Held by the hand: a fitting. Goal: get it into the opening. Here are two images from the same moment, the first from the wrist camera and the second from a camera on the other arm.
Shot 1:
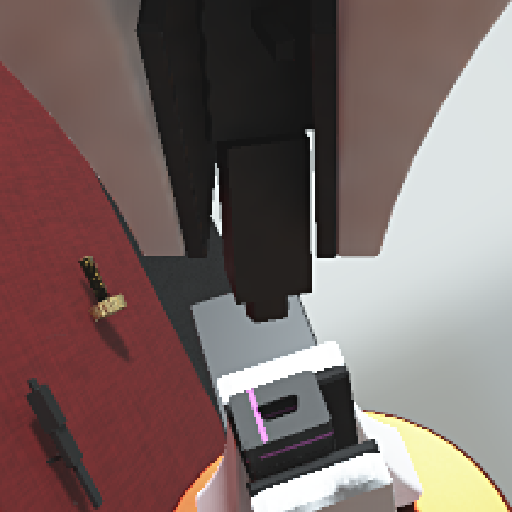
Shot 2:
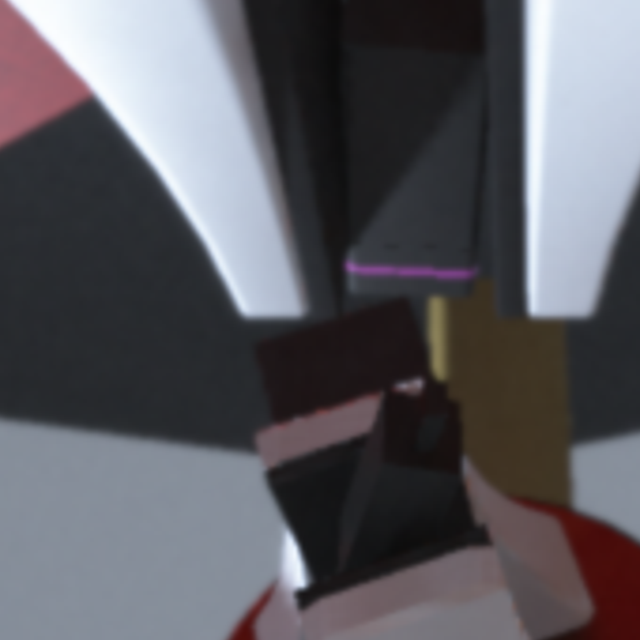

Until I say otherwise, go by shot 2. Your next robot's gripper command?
Tilt the fitting's back end 12.2° right and 10.7° away from the camera, pivoting on its tip. Shift the fitting 2.3 mm left and 1.5 mm away from the camera. Then push it straight in.
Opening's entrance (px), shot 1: [278, 408]
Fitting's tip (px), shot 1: [268, 315]
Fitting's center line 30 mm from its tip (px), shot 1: [258, 58]
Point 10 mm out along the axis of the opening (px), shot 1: [266, 362]
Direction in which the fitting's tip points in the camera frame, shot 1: [-0.01, 0.86, 0.50]
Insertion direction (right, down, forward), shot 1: [0.10, 0.70, 0.71]
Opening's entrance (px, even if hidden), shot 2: [414, 228]
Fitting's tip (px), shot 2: [436, 396]
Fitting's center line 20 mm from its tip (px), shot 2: [382, 534]
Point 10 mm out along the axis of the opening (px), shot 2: [411, 306]
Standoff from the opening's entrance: 20.9 mm
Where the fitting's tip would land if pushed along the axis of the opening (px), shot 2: [446, 247]
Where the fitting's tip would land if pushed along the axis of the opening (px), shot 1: [295, 418]
